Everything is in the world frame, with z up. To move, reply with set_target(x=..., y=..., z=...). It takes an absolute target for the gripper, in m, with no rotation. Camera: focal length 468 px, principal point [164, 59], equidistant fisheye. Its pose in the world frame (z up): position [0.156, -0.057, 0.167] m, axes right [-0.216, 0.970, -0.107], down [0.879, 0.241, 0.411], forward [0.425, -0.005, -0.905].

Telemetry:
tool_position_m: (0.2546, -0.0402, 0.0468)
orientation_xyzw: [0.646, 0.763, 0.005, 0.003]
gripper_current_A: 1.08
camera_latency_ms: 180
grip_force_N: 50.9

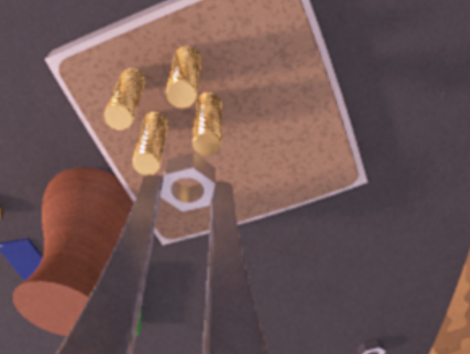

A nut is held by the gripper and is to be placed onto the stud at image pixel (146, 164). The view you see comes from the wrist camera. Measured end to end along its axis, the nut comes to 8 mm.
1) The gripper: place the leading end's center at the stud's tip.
set_target(x=0.2598, y=-0.0547, z=0.0407)
